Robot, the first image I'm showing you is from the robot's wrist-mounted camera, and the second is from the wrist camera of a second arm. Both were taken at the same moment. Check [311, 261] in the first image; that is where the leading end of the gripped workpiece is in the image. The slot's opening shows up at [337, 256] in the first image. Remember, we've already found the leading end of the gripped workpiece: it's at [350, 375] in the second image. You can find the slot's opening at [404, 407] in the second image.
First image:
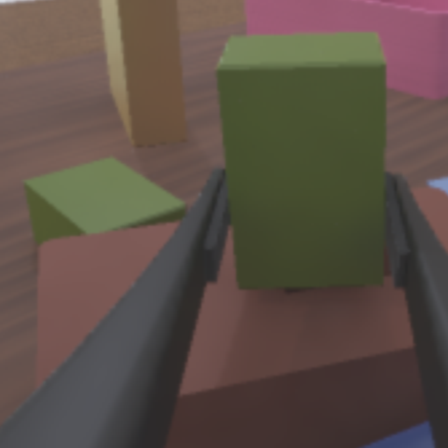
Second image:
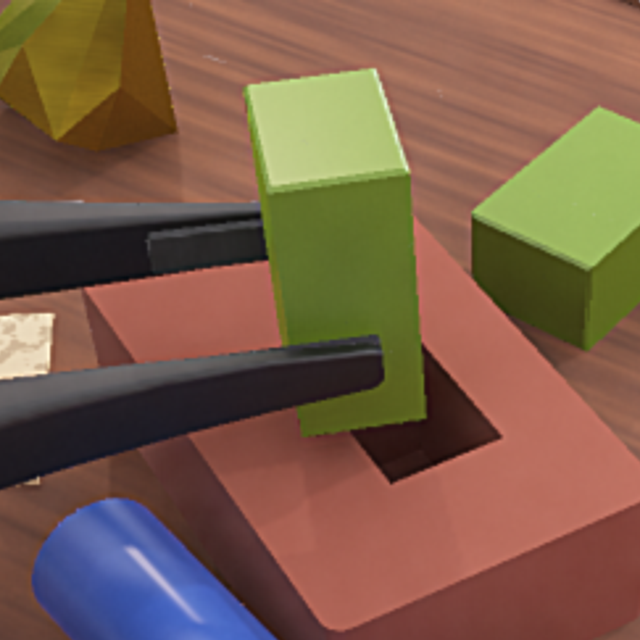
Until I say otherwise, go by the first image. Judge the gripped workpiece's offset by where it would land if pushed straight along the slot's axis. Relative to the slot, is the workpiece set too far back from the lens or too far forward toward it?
Too far forward toward the lens, 7.9 mm.

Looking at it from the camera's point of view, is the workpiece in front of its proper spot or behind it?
front

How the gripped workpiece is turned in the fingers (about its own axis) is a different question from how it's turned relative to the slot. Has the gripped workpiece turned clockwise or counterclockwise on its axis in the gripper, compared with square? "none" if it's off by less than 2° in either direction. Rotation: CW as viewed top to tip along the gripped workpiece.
none

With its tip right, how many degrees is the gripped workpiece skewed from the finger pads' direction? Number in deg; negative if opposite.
4

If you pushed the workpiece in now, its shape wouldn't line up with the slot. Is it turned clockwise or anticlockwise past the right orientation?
It's turned clockwise past it.

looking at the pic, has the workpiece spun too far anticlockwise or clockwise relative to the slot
clockwise

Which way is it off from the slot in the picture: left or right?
Left

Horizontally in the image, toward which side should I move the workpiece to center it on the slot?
The right.

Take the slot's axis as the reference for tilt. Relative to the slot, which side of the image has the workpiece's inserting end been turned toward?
Right

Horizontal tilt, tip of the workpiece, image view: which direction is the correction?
Left
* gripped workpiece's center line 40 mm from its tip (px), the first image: [303, 75]
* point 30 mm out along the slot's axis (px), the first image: [341, 127]
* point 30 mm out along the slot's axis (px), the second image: [396, 256]
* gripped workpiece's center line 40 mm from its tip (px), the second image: [327, 157]
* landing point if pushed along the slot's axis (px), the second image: [352, 391]
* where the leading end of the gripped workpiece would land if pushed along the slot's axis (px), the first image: [310, 275]

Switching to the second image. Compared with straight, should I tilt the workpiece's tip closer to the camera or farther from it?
Farther from the camera.

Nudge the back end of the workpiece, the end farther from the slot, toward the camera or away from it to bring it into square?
Toward the camera
